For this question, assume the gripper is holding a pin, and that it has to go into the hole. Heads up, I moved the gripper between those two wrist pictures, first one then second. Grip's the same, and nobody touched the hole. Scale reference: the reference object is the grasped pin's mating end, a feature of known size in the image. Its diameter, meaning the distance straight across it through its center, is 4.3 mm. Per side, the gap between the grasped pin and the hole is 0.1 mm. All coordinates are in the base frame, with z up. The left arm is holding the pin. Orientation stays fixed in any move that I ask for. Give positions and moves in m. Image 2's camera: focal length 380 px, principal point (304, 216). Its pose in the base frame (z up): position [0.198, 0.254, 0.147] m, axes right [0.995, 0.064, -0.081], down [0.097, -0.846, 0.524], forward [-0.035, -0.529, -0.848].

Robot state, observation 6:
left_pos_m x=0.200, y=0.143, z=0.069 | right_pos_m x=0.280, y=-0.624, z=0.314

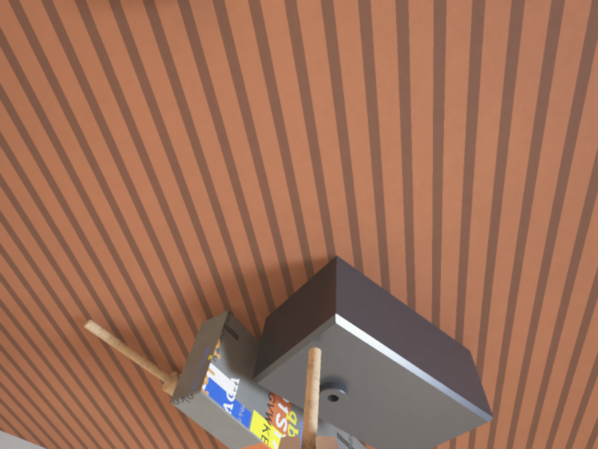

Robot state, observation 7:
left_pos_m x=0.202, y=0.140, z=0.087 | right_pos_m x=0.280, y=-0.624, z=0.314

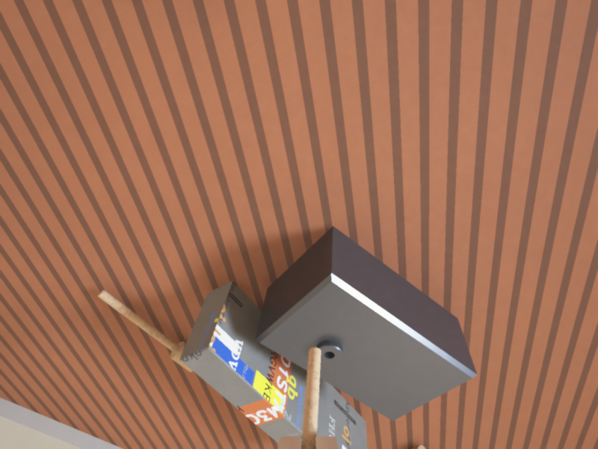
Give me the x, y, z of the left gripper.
x=0.202, y=0.140, z=0.087
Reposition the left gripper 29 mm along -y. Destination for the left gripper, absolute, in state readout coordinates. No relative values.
x=0.202, y=0.111, z=0.087
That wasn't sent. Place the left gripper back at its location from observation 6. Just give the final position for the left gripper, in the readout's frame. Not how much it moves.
x=0.200, y=0.143, z=0.069
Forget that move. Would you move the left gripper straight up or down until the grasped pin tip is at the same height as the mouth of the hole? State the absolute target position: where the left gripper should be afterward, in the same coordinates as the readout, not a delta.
x=0.202, y=0.140, z=0.069
